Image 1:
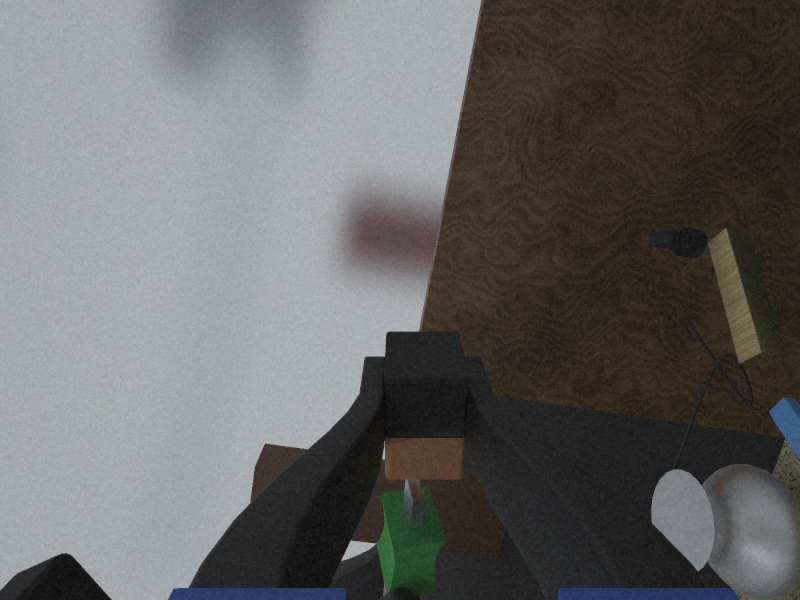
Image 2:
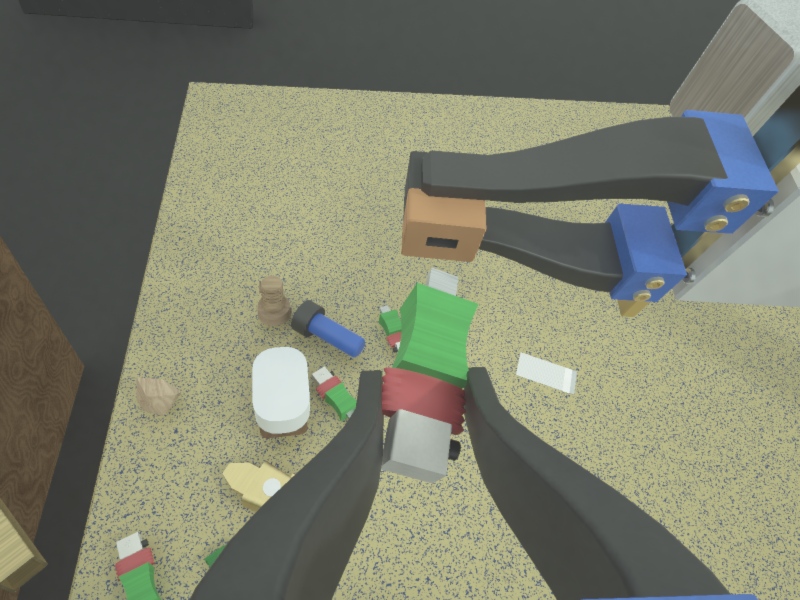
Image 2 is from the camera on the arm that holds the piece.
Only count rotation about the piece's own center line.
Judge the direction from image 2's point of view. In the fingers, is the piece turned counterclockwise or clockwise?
Clockwise
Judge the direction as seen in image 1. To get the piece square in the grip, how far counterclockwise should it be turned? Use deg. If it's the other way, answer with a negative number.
-19.7
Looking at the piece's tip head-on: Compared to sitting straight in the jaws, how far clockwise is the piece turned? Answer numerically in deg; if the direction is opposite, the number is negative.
-19.7
